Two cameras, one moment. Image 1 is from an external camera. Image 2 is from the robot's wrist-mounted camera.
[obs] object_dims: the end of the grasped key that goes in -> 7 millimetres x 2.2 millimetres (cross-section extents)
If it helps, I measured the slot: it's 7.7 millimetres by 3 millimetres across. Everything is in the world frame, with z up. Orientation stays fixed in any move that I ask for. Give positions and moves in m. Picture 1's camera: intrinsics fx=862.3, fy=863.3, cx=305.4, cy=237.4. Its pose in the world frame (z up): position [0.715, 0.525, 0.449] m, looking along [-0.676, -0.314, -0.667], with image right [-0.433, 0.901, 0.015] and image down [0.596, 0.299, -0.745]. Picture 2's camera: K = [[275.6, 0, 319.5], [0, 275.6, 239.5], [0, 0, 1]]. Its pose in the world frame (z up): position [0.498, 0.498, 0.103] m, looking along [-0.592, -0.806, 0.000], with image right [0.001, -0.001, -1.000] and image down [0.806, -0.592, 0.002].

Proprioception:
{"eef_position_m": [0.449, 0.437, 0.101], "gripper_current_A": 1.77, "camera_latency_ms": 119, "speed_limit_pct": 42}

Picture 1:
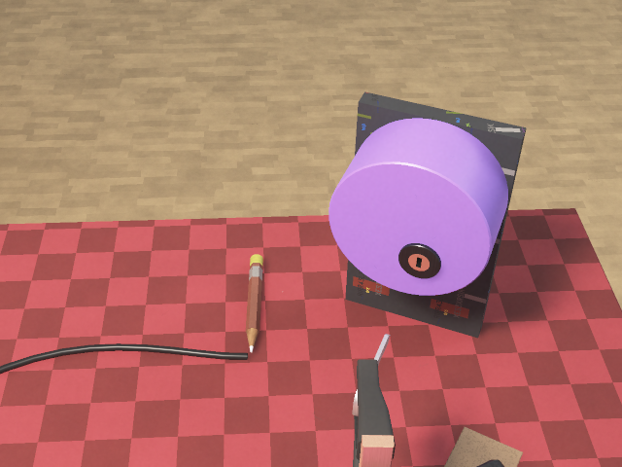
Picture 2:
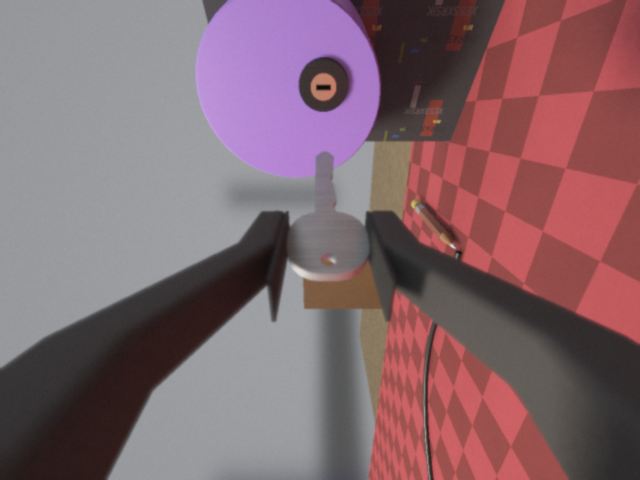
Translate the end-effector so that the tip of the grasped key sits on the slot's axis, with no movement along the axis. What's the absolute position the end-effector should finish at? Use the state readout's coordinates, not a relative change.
[0.449, 0.437, 0.101]
